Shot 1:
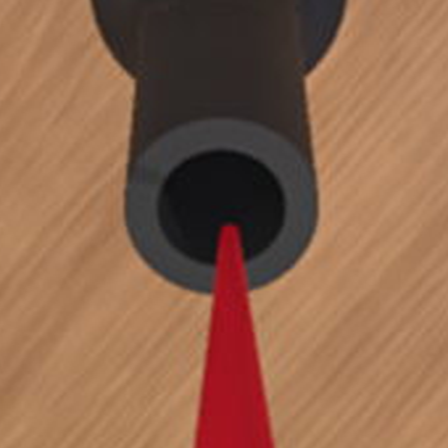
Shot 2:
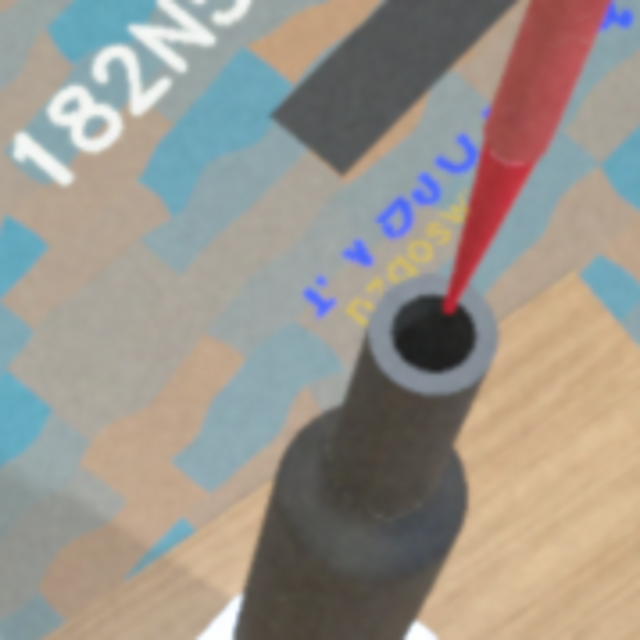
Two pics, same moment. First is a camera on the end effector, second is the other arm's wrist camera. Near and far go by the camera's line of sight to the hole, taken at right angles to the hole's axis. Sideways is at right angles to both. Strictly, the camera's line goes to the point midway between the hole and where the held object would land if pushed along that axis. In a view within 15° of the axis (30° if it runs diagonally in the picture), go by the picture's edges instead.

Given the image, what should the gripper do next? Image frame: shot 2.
It's lined up and straight, so slide it straight in.
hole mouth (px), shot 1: (221, 208)
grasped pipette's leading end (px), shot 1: (229, 232)
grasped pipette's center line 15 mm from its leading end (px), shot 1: (231, 321)
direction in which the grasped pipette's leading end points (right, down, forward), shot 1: [-0.01, -0.29, 0.96]
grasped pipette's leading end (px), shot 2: (448, 307)
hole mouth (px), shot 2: (433, 333)
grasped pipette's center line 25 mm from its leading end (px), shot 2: (484, 216)
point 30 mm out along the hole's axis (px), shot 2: (475, 226)
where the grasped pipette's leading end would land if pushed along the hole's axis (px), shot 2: (440, 328)
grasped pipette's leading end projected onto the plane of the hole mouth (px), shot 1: (228, 199)

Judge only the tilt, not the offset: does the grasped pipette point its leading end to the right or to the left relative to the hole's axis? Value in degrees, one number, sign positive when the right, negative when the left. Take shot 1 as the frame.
0.0
